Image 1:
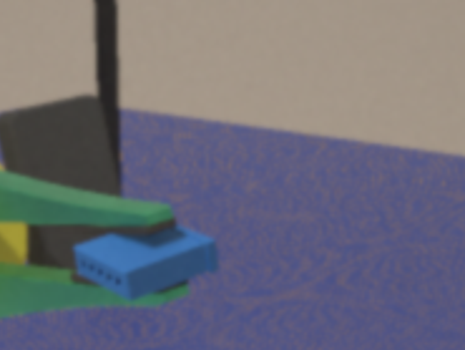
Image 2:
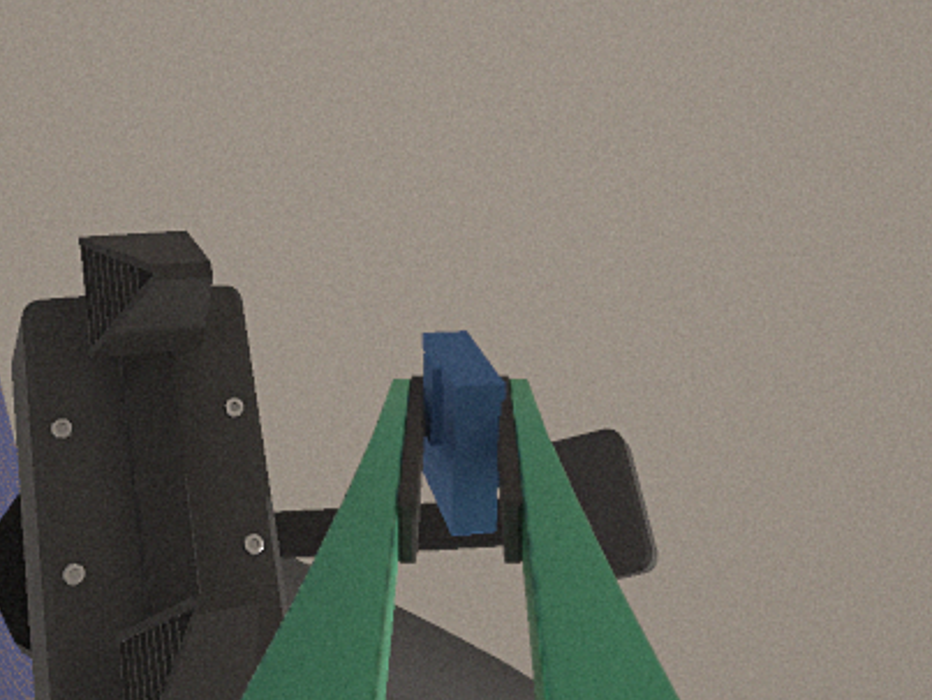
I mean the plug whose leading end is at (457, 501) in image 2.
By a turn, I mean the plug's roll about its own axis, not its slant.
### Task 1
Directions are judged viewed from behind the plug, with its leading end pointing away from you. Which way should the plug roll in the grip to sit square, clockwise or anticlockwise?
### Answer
clockwise
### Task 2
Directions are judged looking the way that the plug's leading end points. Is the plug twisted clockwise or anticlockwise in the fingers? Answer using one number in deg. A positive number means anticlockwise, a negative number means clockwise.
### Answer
13.0
